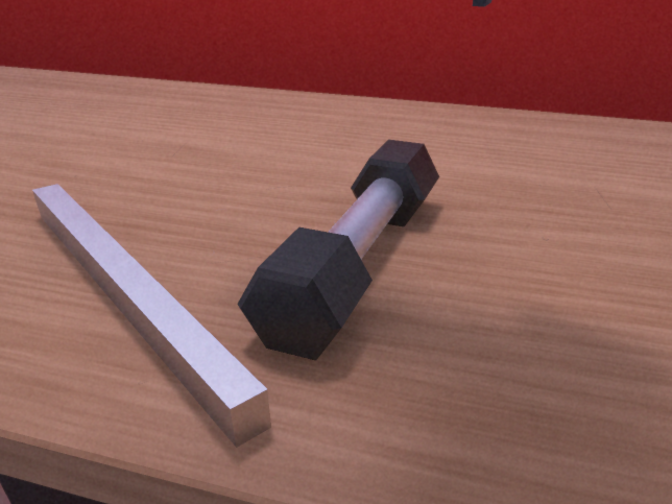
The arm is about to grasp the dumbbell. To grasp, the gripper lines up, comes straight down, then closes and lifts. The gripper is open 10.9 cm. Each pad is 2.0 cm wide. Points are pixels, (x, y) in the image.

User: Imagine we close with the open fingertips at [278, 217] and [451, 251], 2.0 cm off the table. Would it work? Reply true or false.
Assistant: true
